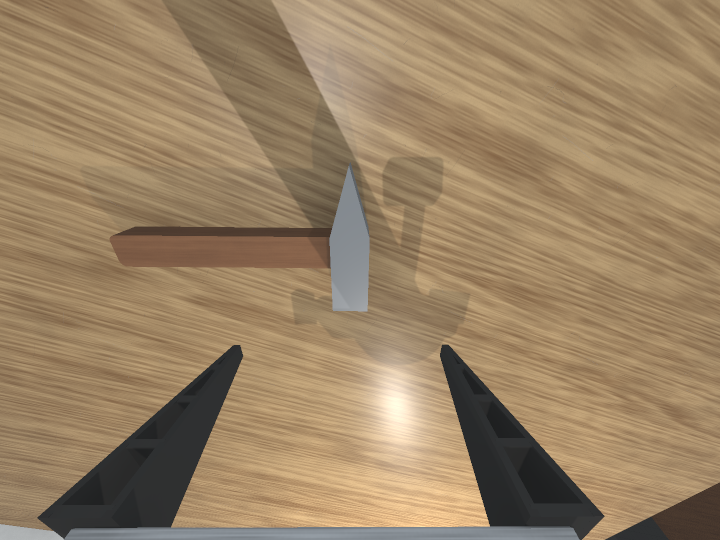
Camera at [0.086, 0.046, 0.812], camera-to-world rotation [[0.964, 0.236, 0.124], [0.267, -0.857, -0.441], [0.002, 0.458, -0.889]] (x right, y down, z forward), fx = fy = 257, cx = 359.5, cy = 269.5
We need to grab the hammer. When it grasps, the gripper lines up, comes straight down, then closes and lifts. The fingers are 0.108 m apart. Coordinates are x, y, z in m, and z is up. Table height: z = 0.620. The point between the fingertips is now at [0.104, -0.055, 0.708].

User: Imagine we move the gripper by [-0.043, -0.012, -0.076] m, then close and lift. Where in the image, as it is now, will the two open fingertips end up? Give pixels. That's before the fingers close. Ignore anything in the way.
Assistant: [225, 281] and [359, 281]

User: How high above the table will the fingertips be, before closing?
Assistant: 0.012 m

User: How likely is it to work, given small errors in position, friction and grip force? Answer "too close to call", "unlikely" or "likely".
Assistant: unlikely

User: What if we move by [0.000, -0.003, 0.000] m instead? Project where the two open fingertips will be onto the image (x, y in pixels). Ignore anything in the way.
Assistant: [241, 354] and [438, 354]

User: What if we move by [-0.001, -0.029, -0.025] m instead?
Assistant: [252, 353] and [411, 353]
